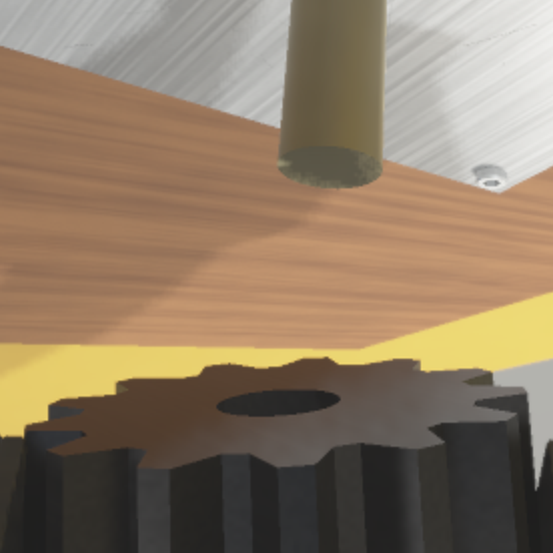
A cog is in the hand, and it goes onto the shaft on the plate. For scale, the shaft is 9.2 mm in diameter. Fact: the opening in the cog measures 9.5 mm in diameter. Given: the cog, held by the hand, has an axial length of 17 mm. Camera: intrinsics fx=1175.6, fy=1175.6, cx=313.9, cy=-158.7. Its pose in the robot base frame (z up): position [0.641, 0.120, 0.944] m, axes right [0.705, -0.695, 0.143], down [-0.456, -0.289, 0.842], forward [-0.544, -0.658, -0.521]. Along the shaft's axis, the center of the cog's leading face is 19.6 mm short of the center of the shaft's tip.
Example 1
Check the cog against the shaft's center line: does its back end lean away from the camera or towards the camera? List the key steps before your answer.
If it were straight, the cog would be seen about 77° from end-on
It's seen about 101° from end-on
Its back end leans 101 - 77 = 24° away from the camera, so its leading end points towards the camera
Final answer: Away
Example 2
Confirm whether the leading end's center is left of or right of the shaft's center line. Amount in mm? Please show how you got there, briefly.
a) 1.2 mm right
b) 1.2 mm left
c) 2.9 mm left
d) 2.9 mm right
Leading end at [278, 402], shaft at [329, 168]
Gap along the axis ≈ 19.6 mm
Pushed straight on, it lands at [296, 157]
Its miss has a component of 33.6 px left
Scale that way ≈ 11.51 px/mm
Offset = 33.6 / 11.51 = 2.9 mm
Final answer: c
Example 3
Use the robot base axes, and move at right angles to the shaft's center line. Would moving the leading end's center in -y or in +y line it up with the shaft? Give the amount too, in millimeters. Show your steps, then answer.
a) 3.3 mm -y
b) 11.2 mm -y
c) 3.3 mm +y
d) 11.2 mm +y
Move right ≈ 2.9 mm, along [0.68, -0.70, 0.21]
Move away from the camera ≈ 1.8 mm, along [-0.73, -0.68, 0.11]
y: 2.9 × -0.7 + 1.8 × -0.68 = -3.3 mm
Final answer: a
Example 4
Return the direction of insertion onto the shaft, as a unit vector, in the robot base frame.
[0.06, -0.22, -0.97]
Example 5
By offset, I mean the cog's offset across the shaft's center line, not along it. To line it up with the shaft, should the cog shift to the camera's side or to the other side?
the other side
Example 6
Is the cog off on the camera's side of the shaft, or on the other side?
the camera's side
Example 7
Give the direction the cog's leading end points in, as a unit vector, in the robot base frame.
[0.27, 0.15, -0.95]
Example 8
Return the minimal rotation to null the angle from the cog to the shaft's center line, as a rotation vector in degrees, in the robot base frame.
[-21, 12, -4]
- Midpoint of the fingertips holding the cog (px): [286, 494]
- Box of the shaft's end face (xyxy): [277, 145, 382, 188]
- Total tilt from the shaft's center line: 25 deg
